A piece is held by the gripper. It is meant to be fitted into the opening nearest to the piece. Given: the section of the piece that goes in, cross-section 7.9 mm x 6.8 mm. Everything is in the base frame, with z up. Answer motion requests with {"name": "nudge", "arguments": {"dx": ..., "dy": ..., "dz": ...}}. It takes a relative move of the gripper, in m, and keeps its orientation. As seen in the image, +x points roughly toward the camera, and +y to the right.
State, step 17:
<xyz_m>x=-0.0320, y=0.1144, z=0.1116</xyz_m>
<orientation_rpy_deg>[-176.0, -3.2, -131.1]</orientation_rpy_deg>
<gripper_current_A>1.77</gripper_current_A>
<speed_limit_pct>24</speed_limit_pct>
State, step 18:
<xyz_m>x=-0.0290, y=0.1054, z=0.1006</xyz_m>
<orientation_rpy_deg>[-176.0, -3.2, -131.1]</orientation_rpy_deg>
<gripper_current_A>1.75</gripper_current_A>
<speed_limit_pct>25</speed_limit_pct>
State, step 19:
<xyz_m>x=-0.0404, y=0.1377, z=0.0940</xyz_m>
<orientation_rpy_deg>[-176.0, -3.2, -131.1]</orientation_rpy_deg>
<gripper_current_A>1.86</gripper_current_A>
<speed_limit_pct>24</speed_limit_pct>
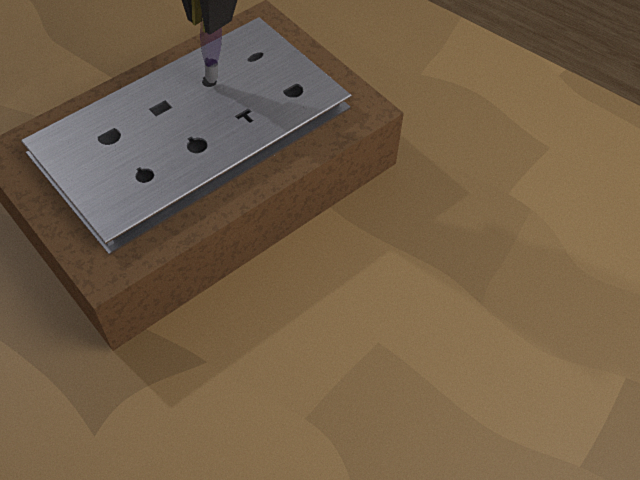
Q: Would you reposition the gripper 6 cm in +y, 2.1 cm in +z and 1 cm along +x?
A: {"name": "nudge", "arguments": {"dx": 0.0100, "dy": 0.0600, "dz": 0.0210}}

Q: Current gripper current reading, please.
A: 1.86 A

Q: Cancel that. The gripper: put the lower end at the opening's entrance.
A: {"name": "nudge", "arguments": {"dx": -0.0022, "dy": -0.0016, "dz": -0.0030}}

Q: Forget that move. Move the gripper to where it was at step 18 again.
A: {"name": "nudge", "arguments": {"dx": 0.0114, "dy": -0.0323, "dz": 0.0066}}
